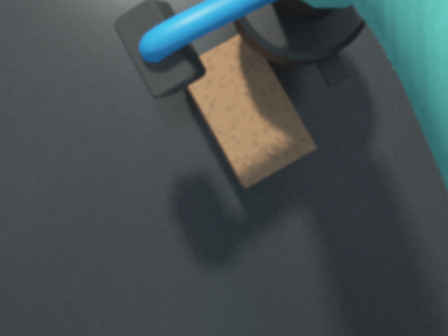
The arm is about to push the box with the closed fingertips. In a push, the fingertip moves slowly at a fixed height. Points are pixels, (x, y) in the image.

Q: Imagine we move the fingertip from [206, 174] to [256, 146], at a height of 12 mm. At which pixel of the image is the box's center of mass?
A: [244, 109]

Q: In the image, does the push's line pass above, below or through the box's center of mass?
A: Below it

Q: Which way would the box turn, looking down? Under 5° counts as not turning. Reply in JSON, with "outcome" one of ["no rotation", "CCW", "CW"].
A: {"outcome": "CCW"}
